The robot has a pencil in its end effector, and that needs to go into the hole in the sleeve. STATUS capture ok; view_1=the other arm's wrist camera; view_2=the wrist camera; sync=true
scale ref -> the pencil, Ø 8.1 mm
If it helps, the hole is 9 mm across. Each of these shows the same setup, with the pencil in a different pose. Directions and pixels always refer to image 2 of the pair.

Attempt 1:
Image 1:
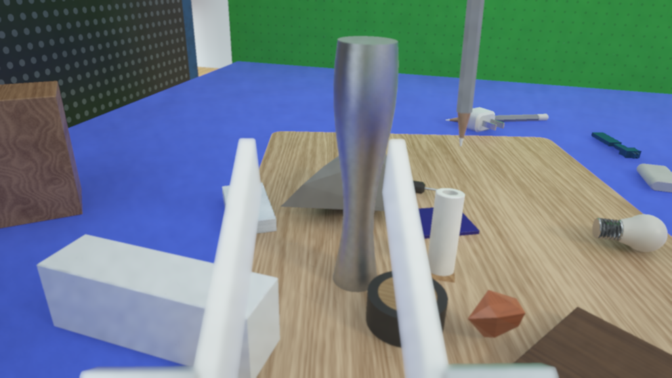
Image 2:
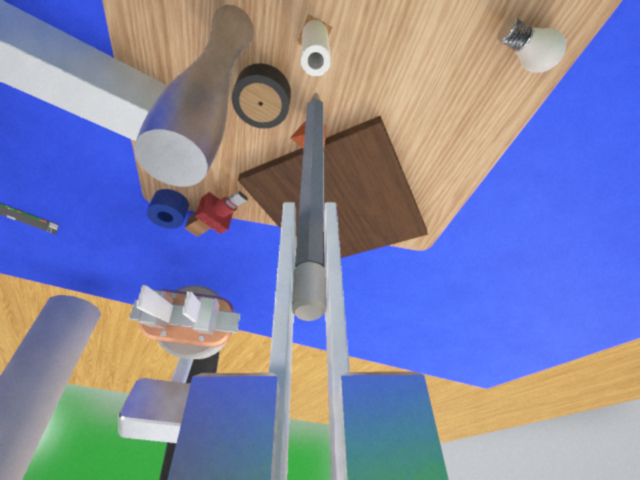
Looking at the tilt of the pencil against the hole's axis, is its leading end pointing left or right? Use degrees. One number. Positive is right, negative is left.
1
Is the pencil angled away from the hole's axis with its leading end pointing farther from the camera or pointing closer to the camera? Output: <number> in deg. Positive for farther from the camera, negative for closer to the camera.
1
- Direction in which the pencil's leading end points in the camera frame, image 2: [0.00, -0.69, 0.72]

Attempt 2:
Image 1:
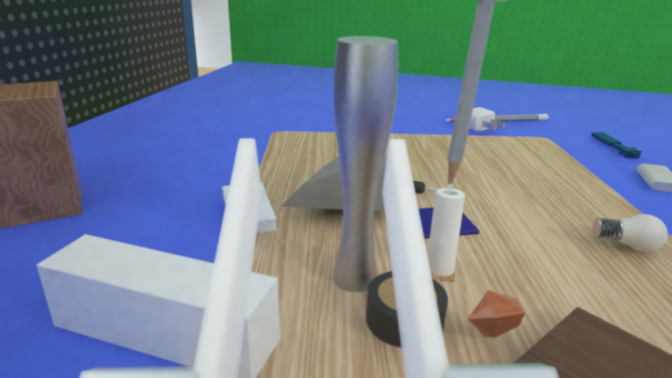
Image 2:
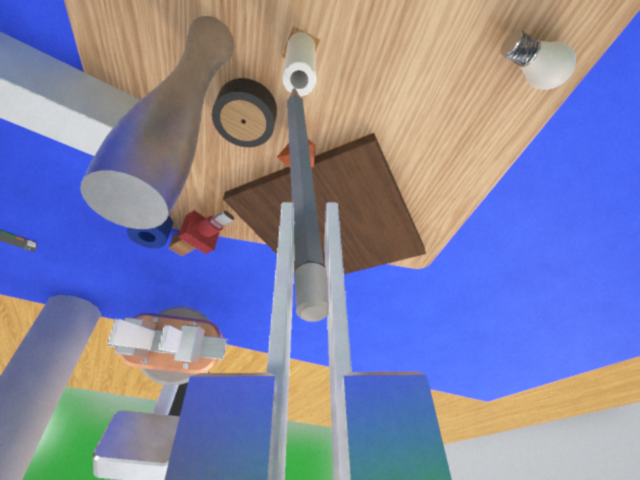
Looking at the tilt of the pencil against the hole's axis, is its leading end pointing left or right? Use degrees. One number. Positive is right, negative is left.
-4
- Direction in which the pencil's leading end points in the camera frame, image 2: [-0.09, -0.70, 0.71]

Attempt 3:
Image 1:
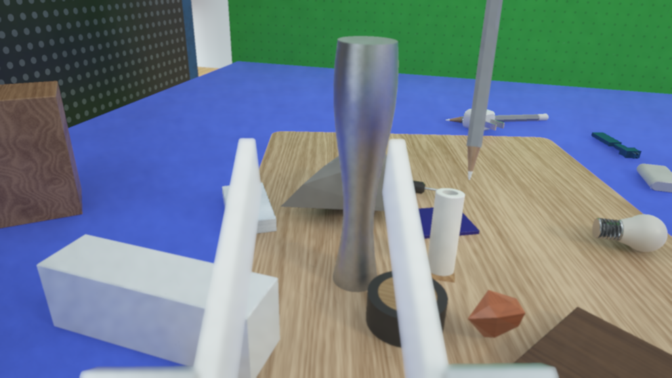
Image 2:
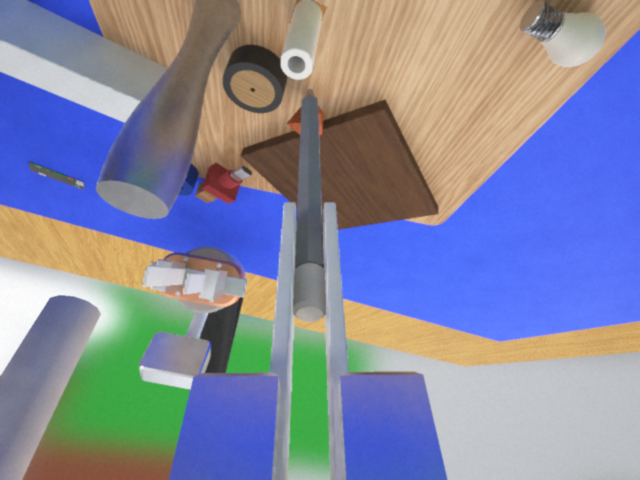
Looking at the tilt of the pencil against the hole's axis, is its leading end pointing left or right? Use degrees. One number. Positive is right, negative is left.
-3
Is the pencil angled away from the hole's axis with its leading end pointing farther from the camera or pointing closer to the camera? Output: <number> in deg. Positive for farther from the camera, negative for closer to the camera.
14
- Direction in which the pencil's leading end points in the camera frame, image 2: [-0.02, -0.70, 0.71]

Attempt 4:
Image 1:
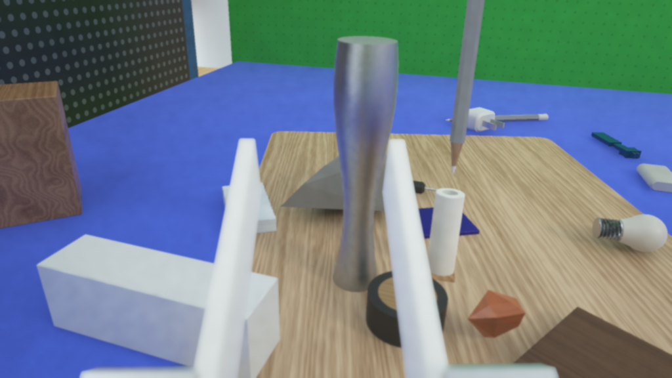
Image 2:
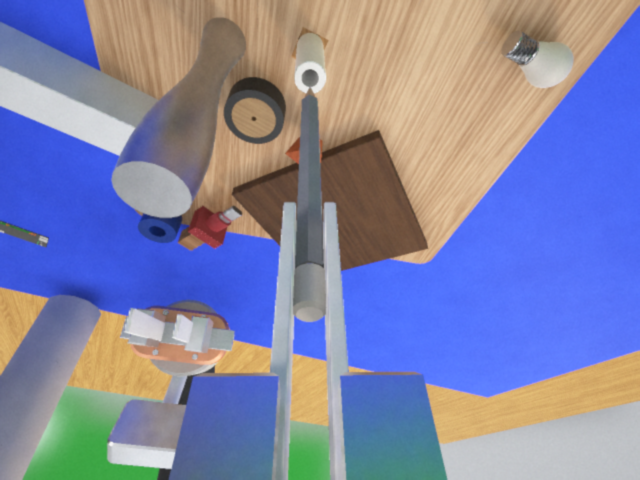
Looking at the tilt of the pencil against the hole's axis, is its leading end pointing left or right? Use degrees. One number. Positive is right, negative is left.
0
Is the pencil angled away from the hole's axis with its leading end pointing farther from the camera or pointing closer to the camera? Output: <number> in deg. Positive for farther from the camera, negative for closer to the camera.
0
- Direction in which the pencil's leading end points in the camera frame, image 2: [-0.02, -0.70, 0.71]

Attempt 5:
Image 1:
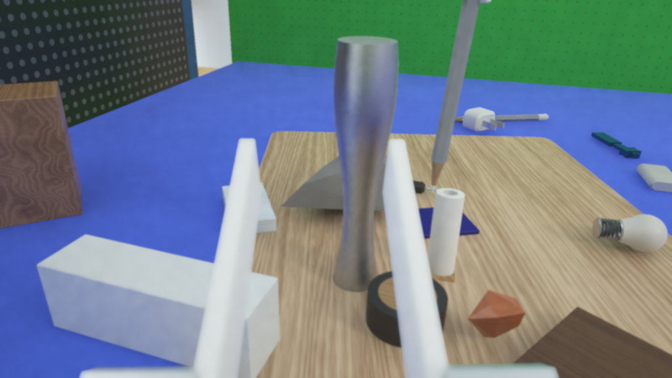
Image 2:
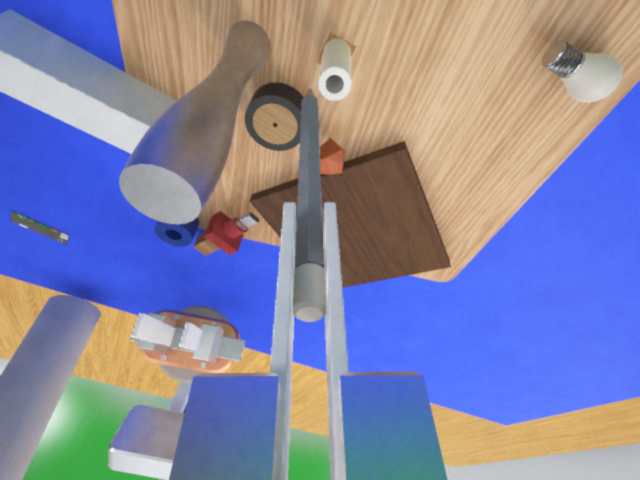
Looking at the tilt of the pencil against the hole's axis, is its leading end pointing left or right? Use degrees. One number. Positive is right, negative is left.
-4
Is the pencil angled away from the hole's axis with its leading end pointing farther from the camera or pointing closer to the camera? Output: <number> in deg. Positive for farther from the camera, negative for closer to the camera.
-1
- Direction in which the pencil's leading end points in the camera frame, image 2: [-0.02, -0.70, 0.71]
